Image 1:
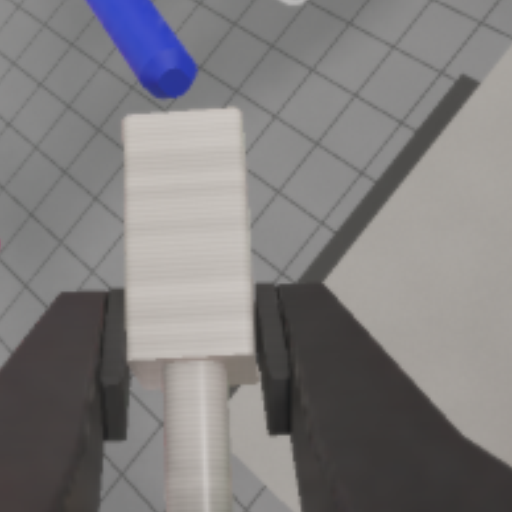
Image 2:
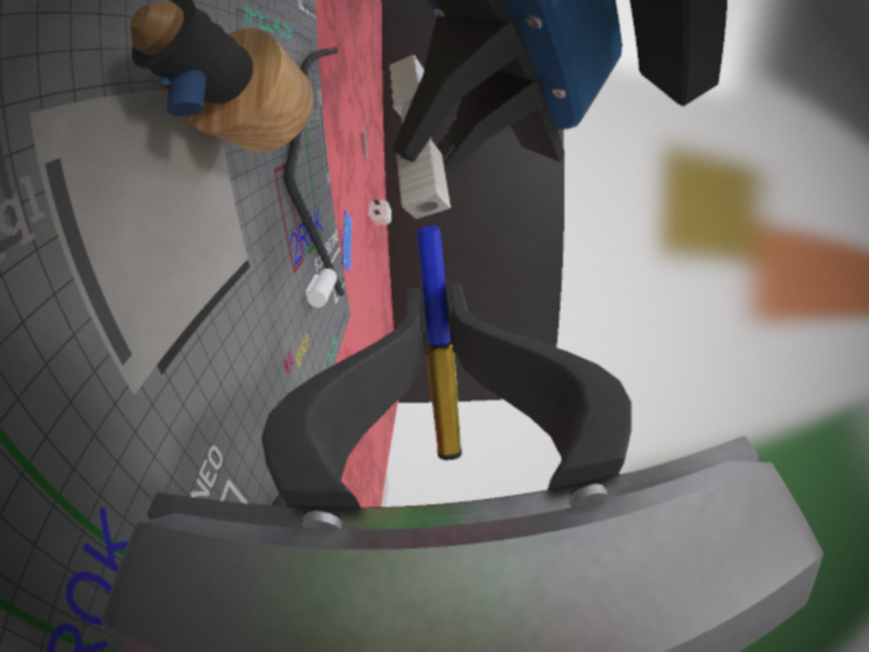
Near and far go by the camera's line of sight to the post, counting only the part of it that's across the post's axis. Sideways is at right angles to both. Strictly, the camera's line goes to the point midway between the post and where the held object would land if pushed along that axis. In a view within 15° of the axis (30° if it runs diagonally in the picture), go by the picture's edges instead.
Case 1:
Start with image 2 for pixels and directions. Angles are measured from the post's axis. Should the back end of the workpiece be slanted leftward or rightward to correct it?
It should be slanted rightward.

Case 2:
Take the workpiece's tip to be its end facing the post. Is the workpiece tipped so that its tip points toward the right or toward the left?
Its tip points toward the right.

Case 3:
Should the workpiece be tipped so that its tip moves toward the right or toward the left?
Its tip should move toward the left.

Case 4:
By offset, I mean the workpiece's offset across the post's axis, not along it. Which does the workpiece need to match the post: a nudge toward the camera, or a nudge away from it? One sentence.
It needs a nudge toward the camera.

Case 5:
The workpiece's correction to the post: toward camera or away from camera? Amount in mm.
Toward camera, 1.9 mm.

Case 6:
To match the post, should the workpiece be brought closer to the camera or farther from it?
Closer

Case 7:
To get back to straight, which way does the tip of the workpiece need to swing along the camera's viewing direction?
Away from the camera

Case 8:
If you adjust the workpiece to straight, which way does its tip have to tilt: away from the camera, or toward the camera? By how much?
Away from the camera, 30 degrees
